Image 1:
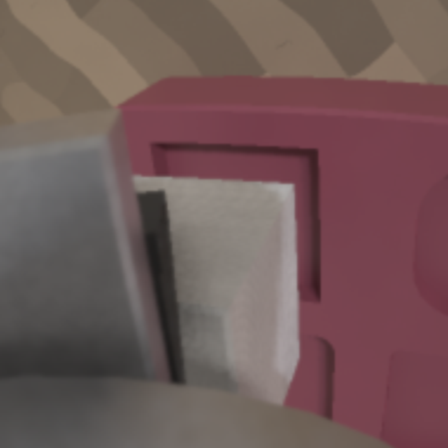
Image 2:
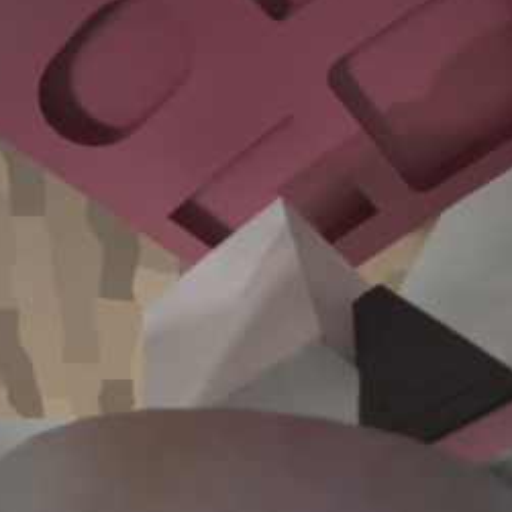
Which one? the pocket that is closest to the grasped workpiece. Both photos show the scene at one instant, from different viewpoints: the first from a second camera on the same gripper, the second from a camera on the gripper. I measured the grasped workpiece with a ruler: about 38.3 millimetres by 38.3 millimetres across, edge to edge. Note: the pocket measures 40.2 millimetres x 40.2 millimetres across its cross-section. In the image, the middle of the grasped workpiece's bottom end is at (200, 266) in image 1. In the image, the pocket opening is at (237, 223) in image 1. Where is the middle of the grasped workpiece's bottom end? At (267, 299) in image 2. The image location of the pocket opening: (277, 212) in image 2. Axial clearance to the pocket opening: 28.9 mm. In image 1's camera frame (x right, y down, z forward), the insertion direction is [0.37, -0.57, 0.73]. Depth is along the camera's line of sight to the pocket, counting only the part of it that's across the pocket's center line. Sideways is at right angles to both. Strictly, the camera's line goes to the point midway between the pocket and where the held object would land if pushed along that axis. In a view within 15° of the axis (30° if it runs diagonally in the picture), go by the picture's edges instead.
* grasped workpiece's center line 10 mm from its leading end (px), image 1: (180, 297)
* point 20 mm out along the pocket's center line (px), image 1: (205, 267)
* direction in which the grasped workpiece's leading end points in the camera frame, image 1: [0.34, -0.60, 0.73]
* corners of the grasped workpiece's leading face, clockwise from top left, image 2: (147, 306), (279, 199), (378, 294), (259, 372)
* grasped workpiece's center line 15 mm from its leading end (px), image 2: (278, 351)
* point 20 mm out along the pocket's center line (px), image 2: (291, 264)
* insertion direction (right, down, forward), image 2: [-0.23, -0.78, 0.58]
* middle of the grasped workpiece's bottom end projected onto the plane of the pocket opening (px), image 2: (250, 219)
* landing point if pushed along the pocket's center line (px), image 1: (248, 201)
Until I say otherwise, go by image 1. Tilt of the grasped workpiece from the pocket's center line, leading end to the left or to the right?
left
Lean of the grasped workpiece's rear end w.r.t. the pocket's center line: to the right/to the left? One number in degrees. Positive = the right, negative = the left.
2.4
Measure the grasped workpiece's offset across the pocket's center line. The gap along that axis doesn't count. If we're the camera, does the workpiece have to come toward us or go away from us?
away from us
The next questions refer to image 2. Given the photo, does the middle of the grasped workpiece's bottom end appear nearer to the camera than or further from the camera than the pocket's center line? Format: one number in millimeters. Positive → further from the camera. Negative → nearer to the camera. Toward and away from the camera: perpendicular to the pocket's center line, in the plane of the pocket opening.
0.2
